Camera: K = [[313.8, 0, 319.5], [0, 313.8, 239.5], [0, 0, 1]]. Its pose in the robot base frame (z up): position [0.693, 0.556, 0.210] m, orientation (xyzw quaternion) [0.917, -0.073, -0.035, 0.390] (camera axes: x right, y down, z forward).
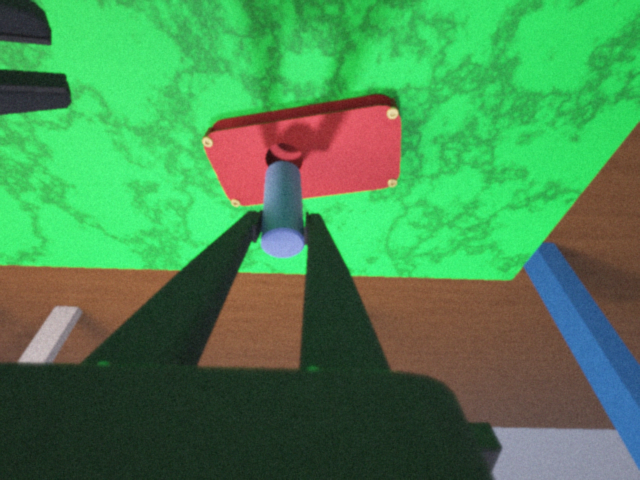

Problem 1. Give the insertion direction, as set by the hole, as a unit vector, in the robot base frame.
[0.00, 0.00, -1.00]

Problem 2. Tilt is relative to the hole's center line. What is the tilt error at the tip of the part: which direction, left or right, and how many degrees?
Left, 4.9°

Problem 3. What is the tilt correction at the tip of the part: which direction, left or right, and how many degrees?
Right, 4.9°

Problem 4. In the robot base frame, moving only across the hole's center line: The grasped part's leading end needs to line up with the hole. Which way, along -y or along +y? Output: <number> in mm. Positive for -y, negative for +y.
-0.1

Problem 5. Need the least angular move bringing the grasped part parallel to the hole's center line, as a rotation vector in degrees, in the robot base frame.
[-1, -5, 0]
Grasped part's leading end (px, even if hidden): (283, 175)
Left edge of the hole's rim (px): (265, 156)
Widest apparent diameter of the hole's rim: 38 px
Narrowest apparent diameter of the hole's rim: 32 px
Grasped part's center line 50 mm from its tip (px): (283, 228)
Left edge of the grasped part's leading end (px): (267, 173)
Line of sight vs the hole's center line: 32.5°
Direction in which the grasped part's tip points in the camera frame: [-0.08, -0.73, 0.68]
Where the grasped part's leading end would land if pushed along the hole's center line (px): (285, 160)
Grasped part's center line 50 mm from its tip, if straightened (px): (275, 228)
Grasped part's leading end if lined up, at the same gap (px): (281, 175)
